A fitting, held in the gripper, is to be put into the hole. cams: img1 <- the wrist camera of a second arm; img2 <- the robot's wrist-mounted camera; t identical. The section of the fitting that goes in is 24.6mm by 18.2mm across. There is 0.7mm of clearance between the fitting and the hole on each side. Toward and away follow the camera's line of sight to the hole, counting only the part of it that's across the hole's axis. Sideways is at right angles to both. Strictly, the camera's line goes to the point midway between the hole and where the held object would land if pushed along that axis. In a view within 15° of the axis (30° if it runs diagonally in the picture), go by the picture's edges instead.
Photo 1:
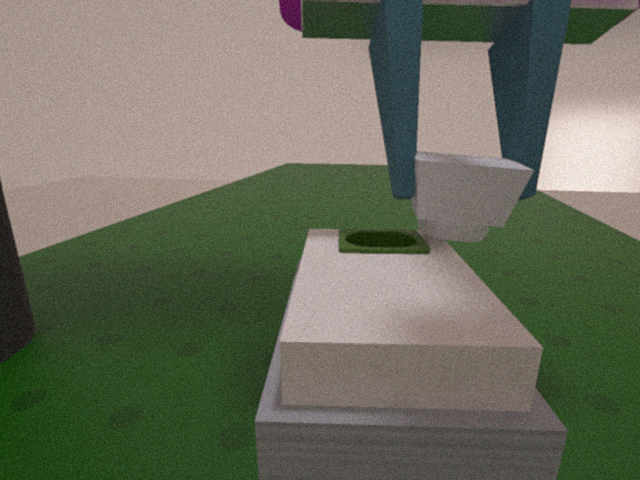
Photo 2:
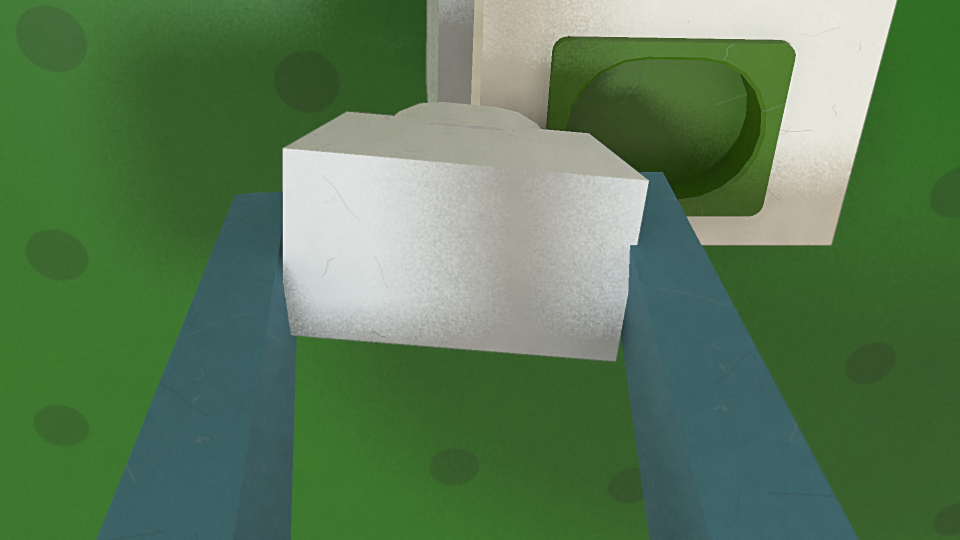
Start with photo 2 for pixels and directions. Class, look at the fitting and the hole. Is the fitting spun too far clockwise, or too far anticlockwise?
clockwise
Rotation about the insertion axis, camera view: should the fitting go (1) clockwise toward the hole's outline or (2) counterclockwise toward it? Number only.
2
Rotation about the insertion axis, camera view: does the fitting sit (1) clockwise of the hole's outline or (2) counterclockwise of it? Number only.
1
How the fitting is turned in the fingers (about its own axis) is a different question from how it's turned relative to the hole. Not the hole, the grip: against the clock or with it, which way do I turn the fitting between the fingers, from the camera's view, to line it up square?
against
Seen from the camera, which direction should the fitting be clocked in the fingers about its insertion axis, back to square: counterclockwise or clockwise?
counterclockwise
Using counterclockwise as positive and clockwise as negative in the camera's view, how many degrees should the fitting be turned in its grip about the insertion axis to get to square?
+7°
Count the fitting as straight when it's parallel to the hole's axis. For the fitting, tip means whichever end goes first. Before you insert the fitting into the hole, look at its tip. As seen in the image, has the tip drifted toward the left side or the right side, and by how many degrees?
The right side, 2 degrees
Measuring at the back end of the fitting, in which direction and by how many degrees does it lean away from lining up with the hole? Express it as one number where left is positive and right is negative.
+2°
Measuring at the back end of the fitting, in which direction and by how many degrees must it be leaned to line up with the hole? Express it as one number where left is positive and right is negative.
-2°
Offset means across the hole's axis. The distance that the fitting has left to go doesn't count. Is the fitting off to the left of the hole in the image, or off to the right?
It's off to the left.
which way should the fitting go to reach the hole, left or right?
right
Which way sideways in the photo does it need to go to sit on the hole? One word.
right
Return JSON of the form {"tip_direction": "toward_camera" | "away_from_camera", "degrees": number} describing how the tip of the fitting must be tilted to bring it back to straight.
{"tip_direction": "toward_camera", "degrees": 6}
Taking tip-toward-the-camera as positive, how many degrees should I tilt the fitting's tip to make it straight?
6 degrees
